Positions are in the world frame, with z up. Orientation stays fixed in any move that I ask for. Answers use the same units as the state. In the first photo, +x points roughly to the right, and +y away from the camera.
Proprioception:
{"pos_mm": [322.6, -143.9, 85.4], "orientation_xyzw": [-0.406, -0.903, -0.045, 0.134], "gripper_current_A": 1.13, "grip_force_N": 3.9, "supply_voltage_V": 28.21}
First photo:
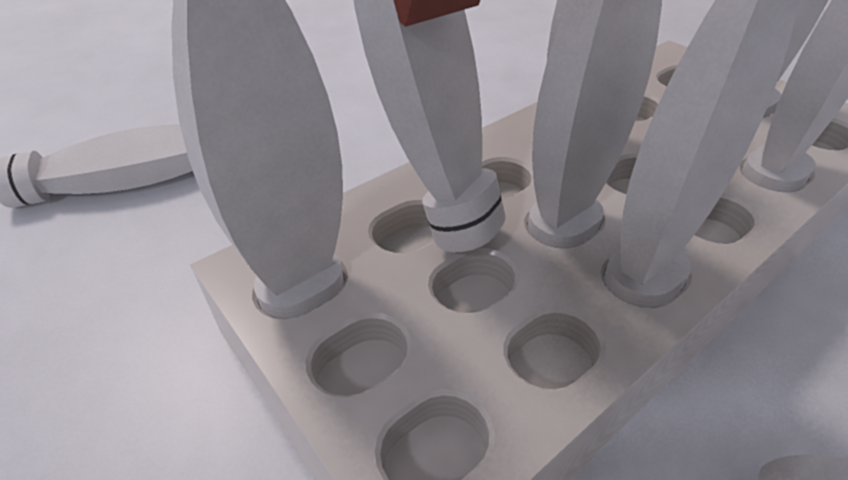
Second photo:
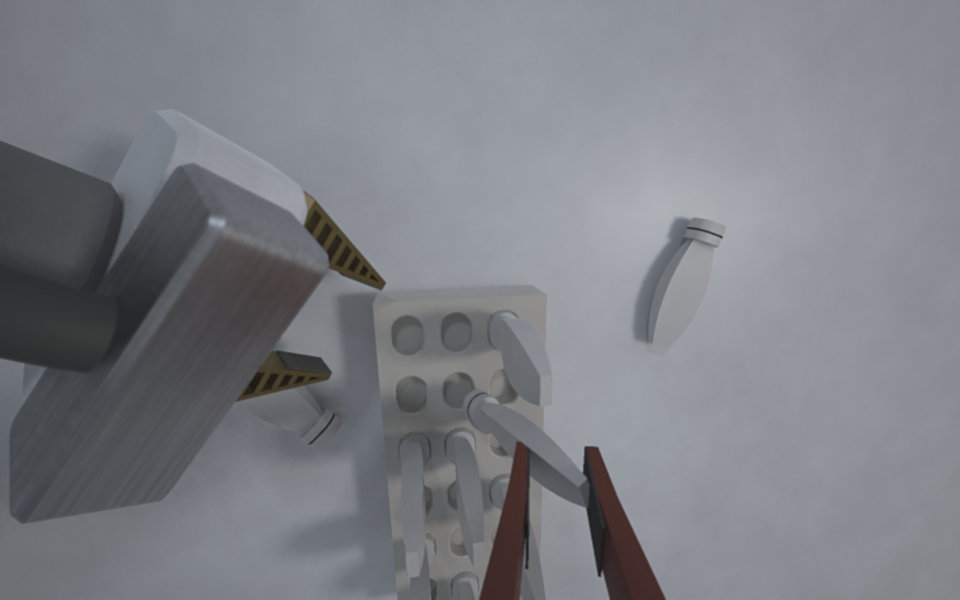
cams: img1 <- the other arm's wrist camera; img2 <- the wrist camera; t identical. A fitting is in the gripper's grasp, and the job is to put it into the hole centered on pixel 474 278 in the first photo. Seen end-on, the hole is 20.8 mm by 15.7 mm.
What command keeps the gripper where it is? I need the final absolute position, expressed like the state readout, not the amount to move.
[322.6, -143.9, 85.4]
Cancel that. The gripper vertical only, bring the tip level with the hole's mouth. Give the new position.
[322.6, -143.9, 80.5]
